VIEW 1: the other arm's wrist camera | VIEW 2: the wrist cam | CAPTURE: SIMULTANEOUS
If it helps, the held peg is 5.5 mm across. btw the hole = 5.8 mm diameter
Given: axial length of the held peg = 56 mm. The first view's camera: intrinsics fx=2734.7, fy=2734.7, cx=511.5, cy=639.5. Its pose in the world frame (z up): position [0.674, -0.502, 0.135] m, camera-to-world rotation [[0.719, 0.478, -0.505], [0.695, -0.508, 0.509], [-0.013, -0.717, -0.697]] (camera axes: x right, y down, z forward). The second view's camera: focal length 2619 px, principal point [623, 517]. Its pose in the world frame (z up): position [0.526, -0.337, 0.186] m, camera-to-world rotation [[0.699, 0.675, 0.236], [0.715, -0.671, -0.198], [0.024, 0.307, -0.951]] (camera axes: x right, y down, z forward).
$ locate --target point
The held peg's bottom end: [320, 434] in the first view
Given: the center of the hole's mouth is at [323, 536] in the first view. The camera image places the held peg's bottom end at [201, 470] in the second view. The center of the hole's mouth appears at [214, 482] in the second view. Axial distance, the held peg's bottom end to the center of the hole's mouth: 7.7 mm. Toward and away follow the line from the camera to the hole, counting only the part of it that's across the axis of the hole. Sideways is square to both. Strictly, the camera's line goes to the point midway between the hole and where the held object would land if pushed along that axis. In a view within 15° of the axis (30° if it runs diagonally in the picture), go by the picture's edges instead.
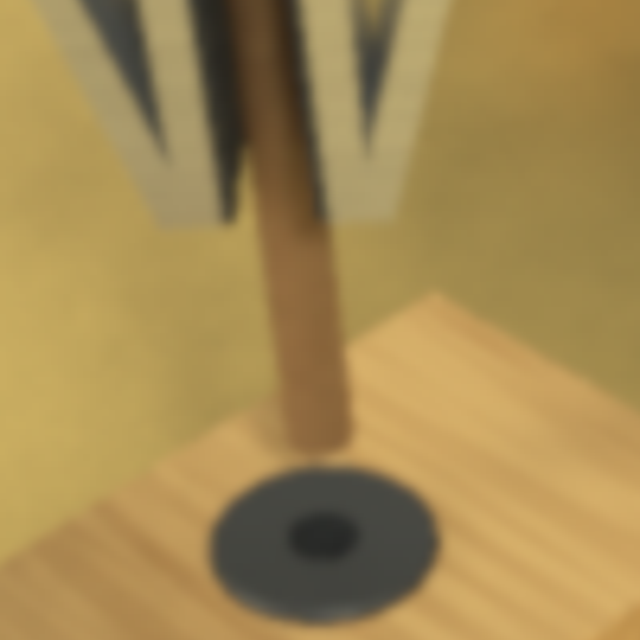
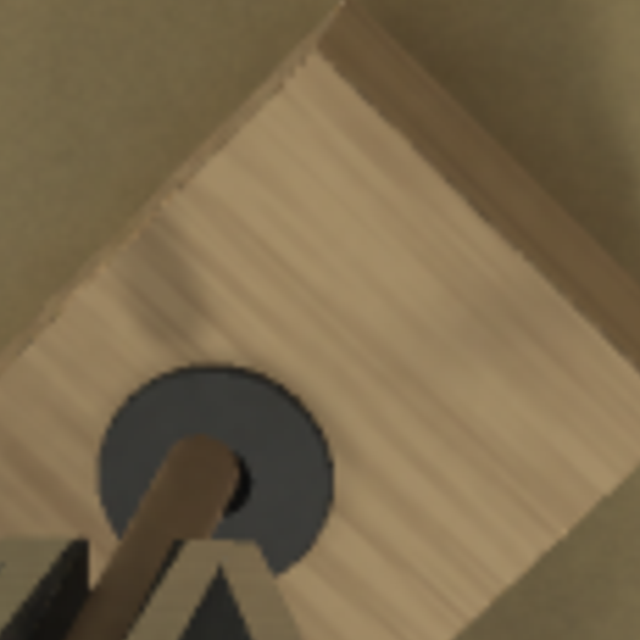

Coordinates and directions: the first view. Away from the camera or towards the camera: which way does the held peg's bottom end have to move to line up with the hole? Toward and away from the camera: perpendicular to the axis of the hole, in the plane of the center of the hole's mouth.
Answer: towards

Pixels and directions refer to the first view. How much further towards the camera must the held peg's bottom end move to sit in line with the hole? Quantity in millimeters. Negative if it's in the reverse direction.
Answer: 3.3

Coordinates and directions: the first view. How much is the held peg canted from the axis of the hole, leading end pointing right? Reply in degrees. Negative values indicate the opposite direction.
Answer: 2

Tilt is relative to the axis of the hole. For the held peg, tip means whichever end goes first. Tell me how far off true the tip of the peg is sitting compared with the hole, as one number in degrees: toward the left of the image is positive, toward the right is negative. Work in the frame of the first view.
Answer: -2°
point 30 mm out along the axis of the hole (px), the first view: [297, 223]
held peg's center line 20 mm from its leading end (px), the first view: [294, 227]
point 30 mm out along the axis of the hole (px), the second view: [158, 614]
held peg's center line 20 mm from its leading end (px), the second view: [154, 563]
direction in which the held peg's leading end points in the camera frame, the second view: [0.01, -0.33, 0.94]
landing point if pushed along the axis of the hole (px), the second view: [214, 441]
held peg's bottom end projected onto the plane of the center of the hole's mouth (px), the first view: [326, 508]

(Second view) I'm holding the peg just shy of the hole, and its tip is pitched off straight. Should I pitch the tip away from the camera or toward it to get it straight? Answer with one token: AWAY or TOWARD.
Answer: AWAY

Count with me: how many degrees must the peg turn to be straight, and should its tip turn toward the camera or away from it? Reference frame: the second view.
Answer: 2 degrees, away from the camera.
